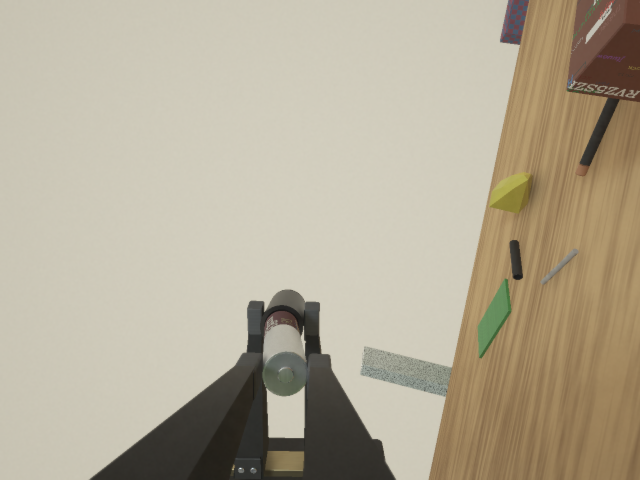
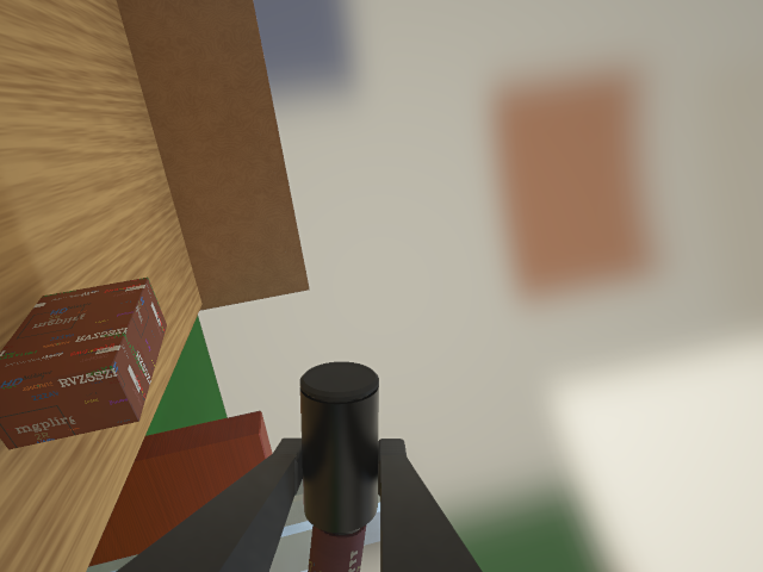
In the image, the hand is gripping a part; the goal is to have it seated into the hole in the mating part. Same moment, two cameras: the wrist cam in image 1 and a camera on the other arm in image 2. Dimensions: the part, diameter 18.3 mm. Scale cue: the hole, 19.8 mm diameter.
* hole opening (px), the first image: (281, 326)
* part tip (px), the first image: (281, 327)
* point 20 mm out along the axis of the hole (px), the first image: (278, 337)
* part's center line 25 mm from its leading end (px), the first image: (282, 341)
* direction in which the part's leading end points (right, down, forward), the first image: [-0.12, -0.07, 0.99]
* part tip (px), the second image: (340, 516)
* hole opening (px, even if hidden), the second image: (341, 505)
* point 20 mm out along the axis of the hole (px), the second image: (341, 555)
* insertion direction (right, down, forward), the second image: [0.01, -0.97, -0.24]
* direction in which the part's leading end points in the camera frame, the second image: [0.13, -0.96, -0.24]
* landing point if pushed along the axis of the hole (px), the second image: (340, 503)
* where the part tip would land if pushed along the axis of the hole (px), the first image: (282, 324)
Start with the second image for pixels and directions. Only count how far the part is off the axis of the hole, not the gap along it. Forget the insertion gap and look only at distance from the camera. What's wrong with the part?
Too far from the camera.
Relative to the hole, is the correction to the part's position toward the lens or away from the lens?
Toward the lens
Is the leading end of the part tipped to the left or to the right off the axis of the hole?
right
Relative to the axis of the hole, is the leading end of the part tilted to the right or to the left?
right
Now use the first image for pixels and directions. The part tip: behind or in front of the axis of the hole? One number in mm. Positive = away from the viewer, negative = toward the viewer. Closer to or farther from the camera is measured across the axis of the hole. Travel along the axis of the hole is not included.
-1.3
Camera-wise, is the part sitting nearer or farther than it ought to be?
nearer
